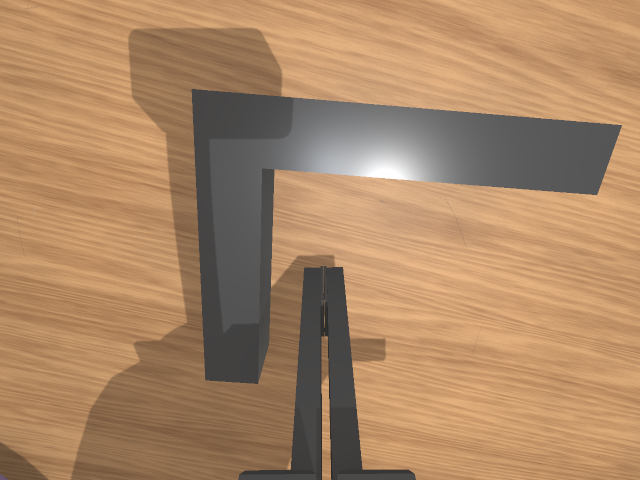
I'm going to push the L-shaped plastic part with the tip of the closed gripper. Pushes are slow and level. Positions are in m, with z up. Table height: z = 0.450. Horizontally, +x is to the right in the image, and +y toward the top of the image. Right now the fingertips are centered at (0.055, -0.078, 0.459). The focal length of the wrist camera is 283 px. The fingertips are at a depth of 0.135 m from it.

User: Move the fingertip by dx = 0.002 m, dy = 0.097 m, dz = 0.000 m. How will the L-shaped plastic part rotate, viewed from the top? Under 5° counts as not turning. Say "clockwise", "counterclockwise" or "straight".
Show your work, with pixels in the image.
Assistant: The push goes from (323, 284) to (331, 50).
In the image, it goes mostly up.
The center of mass is at (328, 200).
The push's line passes through the center of mass.
Pushing up, through the center of mass, slides it with almost no turn.
Answer: straight

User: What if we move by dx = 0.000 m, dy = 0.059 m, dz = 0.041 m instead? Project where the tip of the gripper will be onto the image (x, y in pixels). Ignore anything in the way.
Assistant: (325, 156)
